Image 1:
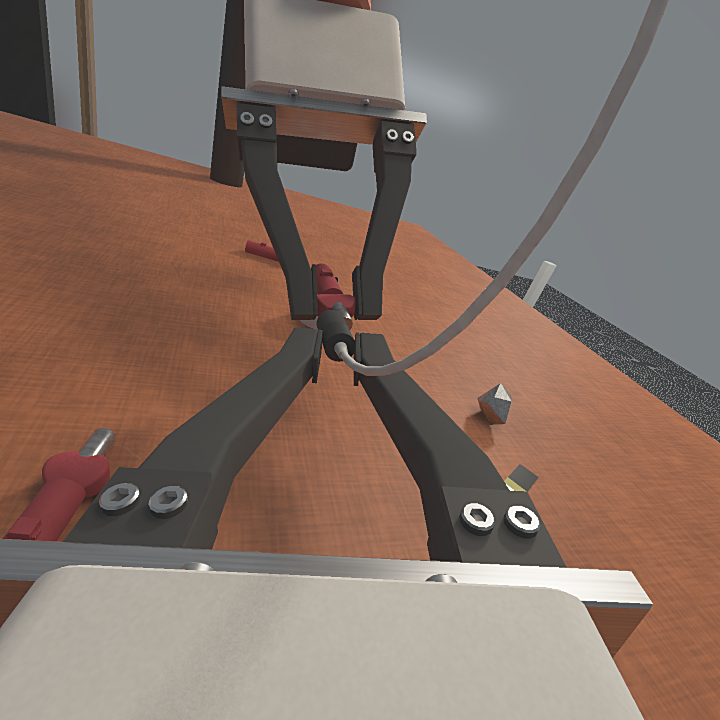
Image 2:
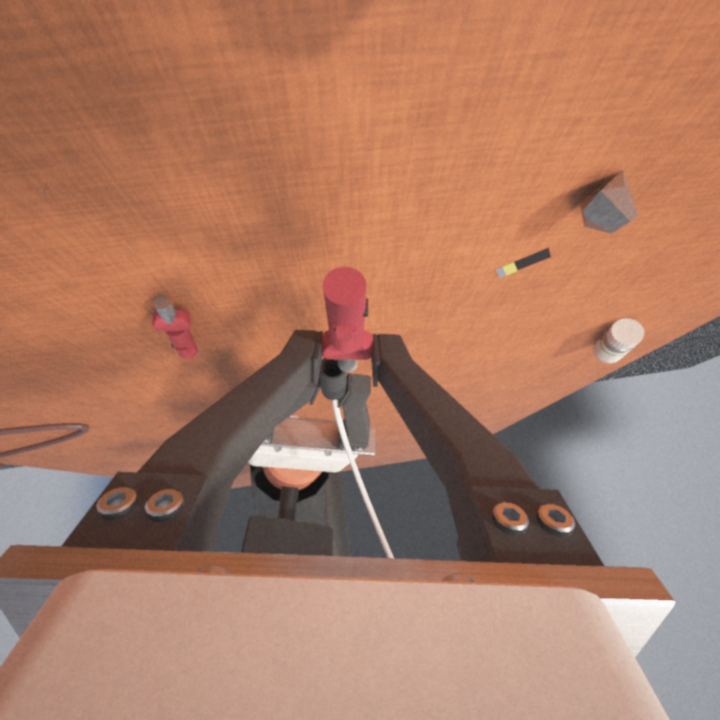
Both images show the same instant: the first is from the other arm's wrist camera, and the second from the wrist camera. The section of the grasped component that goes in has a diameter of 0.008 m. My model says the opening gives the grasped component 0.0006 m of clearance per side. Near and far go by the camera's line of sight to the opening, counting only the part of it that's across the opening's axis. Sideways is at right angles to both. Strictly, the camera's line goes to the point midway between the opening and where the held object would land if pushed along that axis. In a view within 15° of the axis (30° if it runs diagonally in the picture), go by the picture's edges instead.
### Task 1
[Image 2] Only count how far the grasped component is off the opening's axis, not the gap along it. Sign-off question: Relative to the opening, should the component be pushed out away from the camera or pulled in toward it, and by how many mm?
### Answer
In toward the camera, 1 mm

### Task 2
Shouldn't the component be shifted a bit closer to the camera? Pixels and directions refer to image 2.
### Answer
Yes

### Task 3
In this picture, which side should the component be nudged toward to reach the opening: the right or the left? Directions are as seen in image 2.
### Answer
It should be nudged toward the left.

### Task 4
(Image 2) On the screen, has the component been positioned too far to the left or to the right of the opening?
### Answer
It has been positioned too far to the right.

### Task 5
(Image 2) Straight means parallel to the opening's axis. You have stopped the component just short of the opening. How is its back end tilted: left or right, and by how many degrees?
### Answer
Left, 2°

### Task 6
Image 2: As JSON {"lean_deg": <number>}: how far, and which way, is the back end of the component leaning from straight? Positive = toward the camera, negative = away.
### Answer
{"lean_deg": 5}

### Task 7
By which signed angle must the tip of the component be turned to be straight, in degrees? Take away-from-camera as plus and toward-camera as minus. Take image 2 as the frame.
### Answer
-5°

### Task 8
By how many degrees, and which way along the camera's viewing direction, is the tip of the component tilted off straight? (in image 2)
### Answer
5° away from the camera
